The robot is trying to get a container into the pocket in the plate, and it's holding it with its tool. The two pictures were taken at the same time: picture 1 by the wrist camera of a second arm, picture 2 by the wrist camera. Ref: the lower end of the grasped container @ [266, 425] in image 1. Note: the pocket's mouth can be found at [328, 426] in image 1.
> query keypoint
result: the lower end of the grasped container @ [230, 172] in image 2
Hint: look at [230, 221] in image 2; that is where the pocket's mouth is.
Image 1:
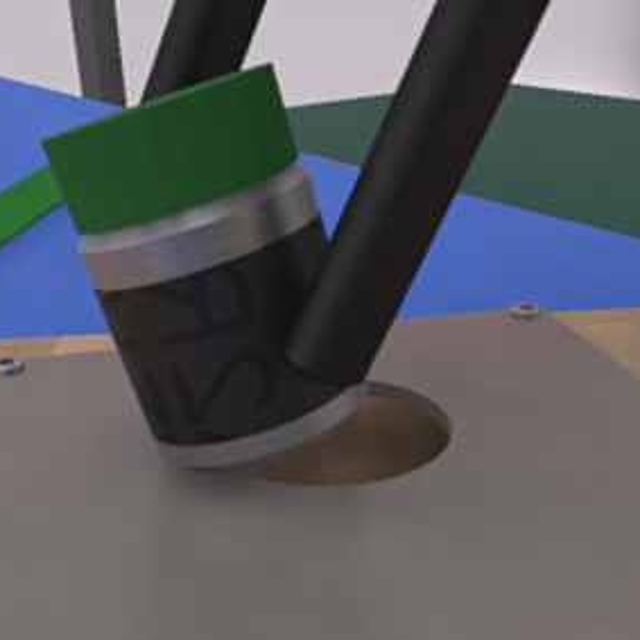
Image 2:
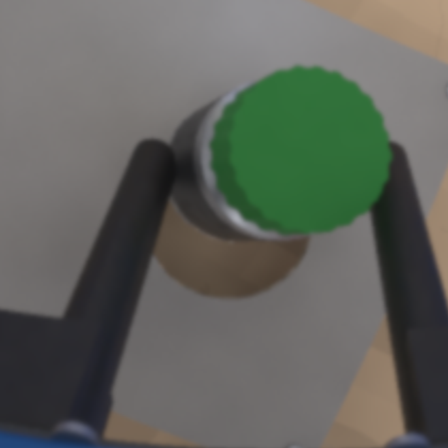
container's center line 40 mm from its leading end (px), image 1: [174, 156]
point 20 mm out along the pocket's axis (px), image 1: [327, 305]
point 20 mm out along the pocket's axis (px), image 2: [240, 233]
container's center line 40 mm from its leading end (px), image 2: [298, 152]
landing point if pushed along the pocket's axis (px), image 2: [229, 170]
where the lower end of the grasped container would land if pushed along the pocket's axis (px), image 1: [267, 449]
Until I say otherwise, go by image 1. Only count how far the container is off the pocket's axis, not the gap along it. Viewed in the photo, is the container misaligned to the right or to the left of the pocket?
Left
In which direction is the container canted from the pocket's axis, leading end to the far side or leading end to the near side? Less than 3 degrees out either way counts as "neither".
near side
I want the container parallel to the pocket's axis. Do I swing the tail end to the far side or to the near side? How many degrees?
near side, 4.3 degrees
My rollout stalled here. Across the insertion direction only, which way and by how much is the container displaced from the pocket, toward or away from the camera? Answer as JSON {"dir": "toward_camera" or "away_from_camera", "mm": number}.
{"dir": "toward_camera", "mm": 7.5}
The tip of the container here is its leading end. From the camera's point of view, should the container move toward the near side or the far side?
Toward the far side.
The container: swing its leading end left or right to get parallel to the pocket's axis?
left
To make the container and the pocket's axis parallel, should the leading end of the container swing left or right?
left
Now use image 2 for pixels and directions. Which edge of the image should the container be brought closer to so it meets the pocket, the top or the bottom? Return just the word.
bottom
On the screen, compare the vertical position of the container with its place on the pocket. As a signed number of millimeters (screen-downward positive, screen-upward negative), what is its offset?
-12.4 mm
